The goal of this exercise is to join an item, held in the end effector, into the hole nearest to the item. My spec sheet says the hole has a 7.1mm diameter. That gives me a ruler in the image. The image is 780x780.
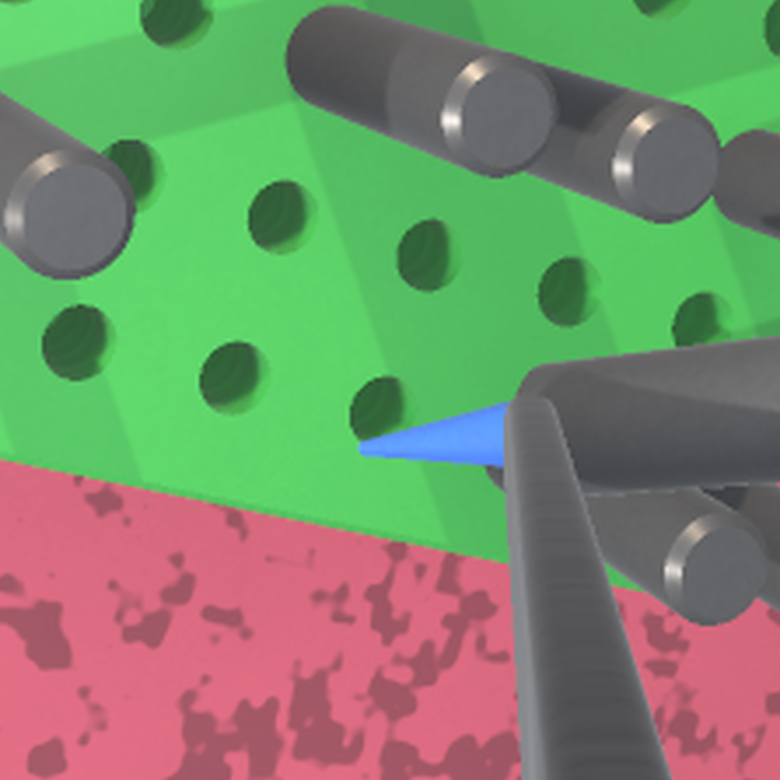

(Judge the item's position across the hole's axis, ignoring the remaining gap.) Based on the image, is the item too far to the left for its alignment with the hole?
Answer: Yes
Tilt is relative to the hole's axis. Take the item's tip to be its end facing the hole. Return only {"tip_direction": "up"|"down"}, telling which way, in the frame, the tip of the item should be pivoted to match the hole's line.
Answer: {"tip_direction": "up"}
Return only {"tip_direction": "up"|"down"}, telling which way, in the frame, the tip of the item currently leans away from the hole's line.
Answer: {"tip_direction": "down"}
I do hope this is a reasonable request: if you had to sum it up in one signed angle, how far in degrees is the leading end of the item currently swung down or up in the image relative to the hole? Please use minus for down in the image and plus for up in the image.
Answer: -16°
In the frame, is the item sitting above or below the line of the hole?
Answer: Above
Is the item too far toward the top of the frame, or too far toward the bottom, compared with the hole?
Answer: Too far toward the top
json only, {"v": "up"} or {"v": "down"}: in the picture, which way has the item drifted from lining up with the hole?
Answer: {"v": "up"}
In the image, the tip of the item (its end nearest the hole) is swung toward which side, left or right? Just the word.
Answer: left
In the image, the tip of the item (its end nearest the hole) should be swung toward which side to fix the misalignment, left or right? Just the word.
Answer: right
